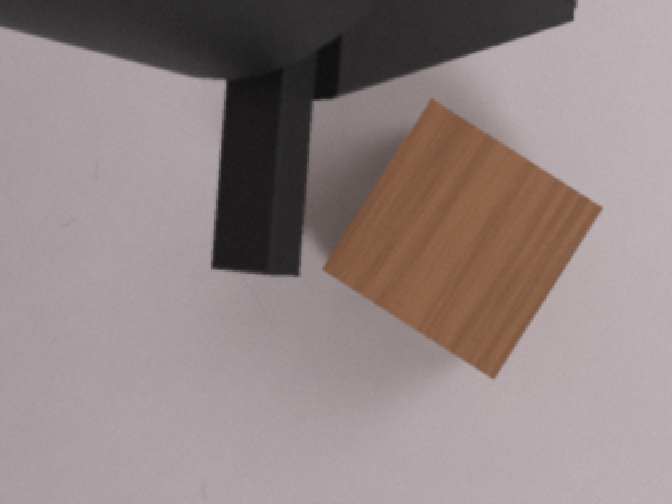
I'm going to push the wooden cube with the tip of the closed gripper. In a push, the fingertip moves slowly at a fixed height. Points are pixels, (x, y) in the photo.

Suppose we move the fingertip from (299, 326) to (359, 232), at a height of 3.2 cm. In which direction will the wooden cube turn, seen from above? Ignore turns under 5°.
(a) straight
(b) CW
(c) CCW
b

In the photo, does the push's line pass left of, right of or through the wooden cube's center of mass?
Left of it

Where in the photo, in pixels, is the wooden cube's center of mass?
(453, 239)
